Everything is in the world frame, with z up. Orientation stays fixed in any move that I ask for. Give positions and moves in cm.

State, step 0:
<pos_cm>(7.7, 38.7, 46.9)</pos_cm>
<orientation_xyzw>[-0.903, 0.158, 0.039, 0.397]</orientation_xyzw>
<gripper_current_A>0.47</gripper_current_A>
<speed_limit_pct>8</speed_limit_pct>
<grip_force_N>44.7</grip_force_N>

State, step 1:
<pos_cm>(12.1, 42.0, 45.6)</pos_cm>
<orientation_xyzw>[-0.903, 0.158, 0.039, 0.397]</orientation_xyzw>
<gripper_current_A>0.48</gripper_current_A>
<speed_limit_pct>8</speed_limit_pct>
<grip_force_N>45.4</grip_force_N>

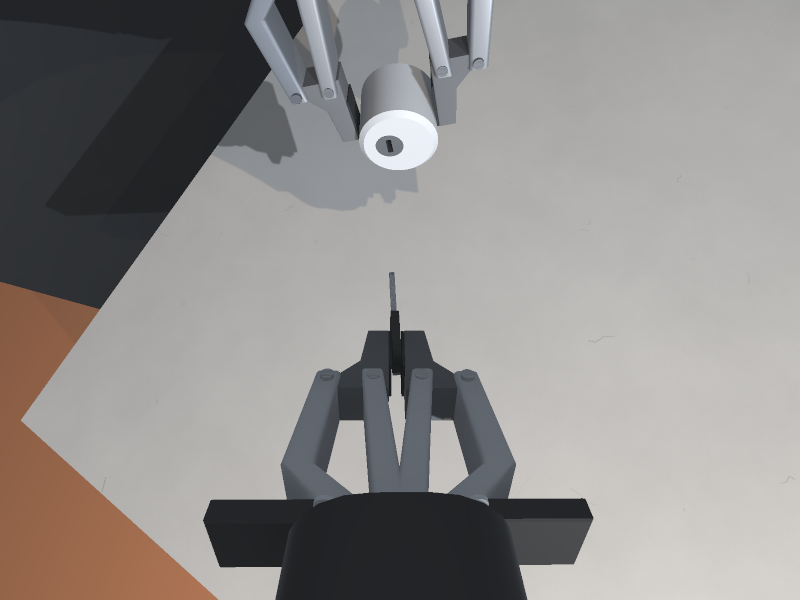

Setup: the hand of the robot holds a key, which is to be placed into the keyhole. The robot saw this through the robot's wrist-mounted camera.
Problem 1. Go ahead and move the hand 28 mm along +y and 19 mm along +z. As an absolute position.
(12.1, 44.8, 47.5)
